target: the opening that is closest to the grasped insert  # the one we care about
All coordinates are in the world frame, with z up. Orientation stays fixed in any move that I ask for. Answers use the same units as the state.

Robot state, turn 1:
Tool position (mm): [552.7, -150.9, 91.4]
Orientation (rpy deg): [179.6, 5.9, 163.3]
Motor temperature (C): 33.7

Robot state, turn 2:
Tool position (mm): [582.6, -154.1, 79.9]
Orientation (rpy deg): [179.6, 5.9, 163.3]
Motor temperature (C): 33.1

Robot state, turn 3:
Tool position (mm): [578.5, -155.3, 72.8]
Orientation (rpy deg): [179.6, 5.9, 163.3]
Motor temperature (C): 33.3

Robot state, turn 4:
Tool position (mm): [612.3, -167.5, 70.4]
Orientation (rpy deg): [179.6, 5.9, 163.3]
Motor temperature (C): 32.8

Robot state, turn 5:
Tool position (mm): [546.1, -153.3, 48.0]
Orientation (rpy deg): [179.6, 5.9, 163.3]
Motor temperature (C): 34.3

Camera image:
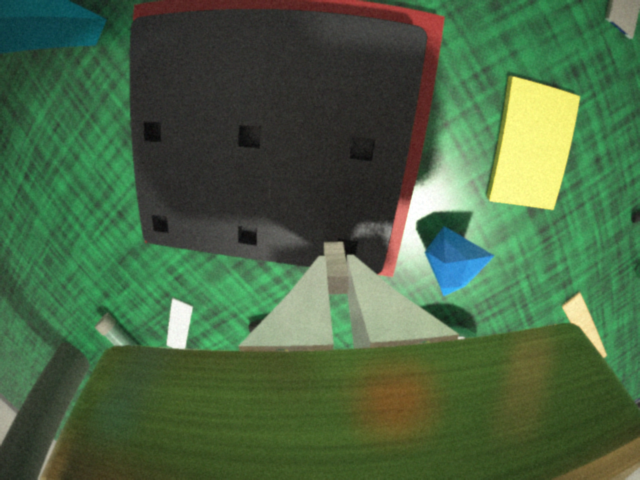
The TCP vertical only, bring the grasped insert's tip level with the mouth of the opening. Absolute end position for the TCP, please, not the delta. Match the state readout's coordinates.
[546.1, -153.3, 47.3]

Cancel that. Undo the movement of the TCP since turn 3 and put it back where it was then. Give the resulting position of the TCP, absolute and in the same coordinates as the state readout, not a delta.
[578.5, -155.3, 72.8]
